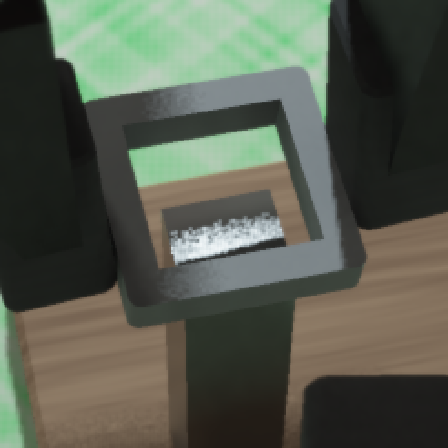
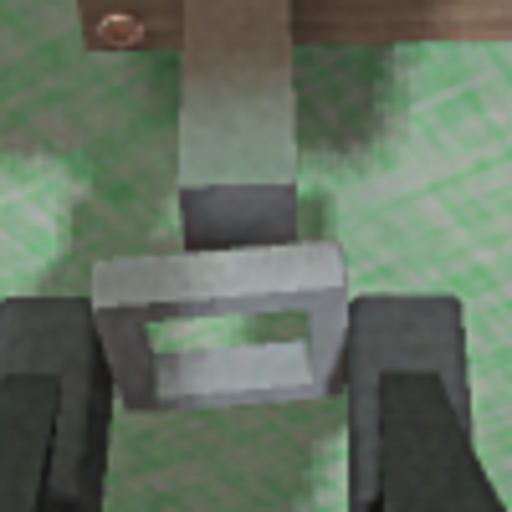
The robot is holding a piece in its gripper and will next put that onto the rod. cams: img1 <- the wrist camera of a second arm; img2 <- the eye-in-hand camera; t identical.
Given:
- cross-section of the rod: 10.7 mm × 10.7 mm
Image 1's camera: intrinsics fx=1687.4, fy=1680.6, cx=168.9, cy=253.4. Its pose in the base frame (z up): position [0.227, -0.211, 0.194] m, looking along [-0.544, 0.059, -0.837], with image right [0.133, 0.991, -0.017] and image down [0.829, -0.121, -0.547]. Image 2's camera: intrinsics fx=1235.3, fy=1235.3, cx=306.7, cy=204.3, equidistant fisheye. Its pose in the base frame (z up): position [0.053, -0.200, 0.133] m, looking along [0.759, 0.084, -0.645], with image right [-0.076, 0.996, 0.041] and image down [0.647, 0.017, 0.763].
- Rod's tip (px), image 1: (228, 244)
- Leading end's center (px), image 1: (217, 206)
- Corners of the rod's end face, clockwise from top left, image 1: (161, 208), (269, 189), (297, 280), (184, 301)
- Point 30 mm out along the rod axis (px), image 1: (232, 35)
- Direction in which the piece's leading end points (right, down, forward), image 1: [-0.06, 0.46, 0.89]
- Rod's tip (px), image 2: (239, 222)
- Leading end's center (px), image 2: (225, 310)
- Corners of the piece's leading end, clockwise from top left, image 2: (89, 259), (343, 237), (341, 352), (125, 371)
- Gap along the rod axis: 8.7 mm
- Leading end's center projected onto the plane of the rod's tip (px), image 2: (225, 233)
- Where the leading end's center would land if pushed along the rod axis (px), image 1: (216, 259)
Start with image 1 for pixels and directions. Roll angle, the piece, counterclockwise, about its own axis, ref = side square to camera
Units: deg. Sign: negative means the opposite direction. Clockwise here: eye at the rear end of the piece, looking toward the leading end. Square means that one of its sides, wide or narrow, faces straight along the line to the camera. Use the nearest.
23
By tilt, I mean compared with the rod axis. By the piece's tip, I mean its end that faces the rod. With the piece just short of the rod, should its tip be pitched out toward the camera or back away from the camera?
Out toward the camera
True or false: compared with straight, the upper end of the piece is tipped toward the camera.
True
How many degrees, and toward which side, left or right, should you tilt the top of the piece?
5 degrees, left
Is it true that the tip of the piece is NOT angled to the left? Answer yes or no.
no
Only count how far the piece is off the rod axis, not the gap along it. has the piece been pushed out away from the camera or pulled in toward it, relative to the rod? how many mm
pulled in toward the camera, 1.8 mm
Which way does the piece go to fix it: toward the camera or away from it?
Away from the camera, 1.8 mm.
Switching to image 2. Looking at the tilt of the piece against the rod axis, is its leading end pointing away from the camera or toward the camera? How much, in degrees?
Toward, 6 deg
